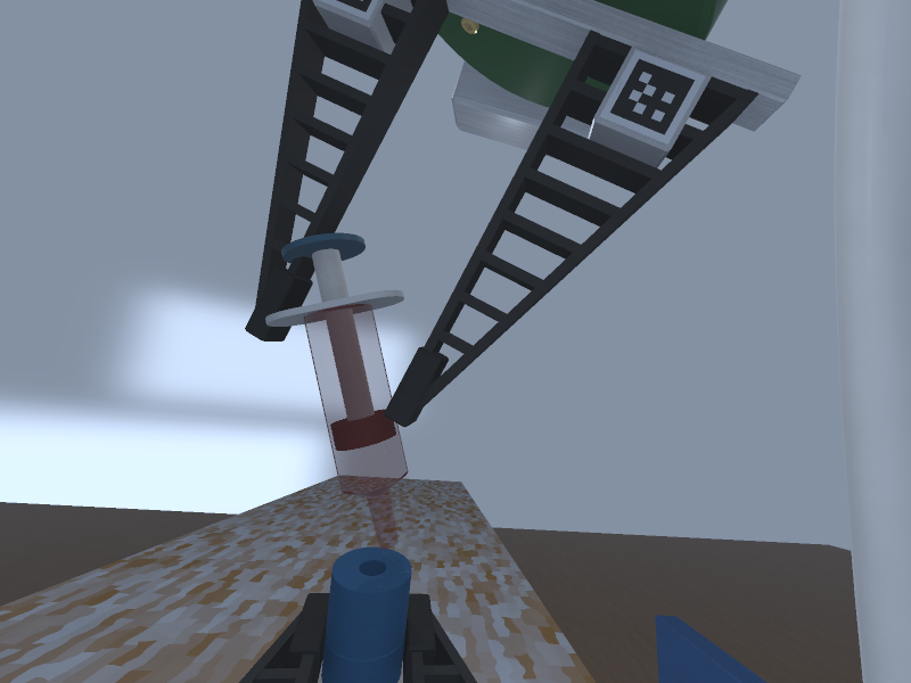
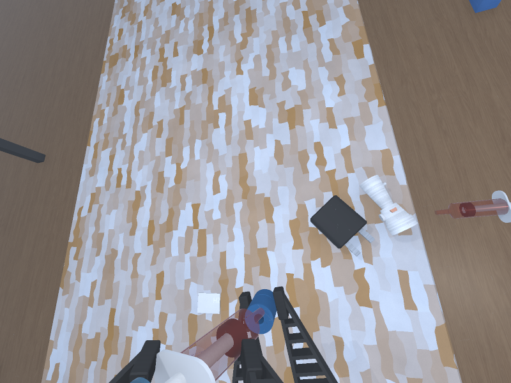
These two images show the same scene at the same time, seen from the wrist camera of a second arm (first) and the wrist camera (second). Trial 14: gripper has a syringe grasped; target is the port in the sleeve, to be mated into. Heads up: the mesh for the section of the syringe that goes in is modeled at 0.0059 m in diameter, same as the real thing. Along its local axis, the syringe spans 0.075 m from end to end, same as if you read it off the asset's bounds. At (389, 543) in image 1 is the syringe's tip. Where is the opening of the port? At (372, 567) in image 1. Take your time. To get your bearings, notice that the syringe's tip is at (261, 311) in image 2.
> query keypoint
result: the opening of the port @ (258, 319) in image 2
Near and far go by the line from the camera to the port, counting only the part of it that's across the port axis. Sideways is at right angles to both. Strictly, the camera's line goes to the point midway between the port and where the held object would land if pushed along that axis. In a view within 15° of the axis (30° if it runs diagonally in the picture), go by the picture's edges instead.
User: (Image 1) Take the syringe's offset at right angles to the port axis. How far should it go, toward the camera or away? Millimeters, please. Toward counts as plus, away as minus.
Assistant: +5.4 mm
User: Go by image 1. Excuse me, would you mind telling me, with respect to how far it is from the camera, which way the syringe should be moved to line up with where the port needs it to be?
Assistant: Nearer the camera
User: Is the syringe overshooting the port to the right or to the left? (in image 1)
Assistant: right
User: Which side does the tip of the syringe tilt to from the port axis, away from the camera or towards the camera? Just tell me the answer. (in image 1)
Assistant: Towards
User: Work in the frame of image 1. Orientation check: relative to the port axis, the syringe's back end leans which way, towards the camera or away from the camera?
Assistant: Away
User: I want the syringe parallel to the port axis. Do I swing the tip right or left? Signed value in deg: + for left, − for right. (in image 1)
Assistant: +18
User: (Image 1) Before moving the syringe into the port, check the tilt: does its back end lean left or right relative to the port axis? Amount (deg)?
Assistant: Left, 18 degrees
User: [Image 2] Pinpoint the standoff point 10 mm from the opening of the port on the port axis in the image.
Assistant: (255, 328)
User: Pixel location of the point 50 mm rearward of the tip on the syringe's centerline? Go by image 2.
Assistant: (200, 364)
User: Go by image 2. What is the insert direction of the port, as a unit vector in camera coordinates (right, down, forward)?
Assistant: [0.22, 0.03, 0.97]
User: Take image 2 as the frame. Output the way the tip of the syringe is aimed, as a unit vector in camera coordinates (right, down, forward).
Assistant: [0.52, 0.03, 0.85]
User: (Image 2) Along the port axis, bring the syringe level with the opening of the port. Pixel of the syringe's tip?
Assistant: (262, 309)
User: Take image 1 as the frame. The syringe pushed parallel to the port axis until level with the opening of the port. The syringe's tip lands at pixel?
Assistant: (387, 555)
